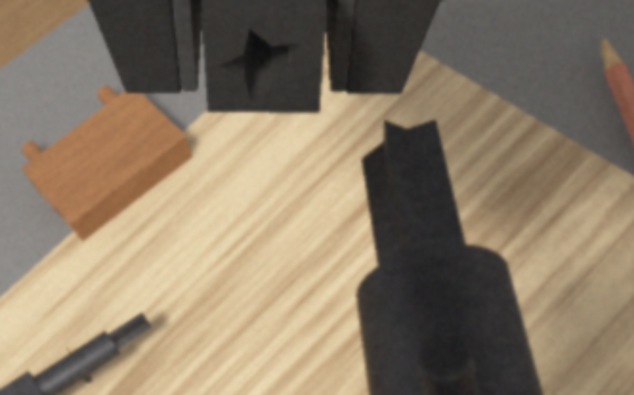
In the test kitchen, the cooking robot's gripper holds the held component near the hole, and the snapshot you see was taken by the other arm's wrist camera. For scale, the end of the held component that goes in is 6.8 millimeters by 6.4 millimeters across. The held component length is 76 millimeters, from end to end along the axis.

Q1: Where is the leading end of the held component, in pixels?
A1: [403, 146]
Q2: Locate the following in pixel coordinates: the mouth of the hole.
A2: [263, 66]
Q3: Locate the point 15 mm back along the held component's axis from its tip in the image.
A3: [432, 288]
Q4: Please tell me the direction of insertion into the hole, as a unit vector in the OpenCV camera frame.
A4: [0.00, -0.82, 0.57]
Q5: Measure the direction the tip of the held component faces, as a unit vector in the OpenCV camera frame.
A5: [-0.04, -0.82, 0.57]
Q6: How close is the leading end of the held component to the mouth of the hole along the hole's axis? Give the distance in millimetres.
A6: 7.6 mm
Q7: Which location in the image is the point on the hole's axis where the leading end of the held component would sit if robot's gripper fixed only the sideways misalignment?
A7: [263, 125]
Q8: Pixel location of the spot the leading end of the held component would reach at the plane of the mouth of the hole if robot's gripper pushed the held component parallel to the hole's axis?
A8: [395, 87]
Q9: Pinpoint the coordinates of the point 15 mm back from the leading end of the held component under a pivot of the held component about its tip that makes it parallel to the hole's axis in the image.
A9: [423, 289]
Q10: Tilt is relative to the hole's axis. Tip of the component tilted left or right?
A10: Left
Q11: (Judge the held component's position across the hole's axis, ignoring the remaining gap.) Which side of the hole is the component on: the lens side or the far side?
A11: the far side
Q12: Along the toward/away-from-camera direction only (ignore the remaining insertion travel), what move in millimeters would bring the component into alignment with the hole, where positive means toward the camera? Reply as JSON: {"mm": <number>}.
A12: {"mm": 3.5}
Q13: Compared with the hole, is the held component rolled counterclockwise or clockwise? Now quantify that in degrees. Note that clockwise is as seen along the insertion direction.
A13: 16.7° counterclockwise
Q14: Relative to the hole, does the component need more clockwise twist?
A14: Yes.
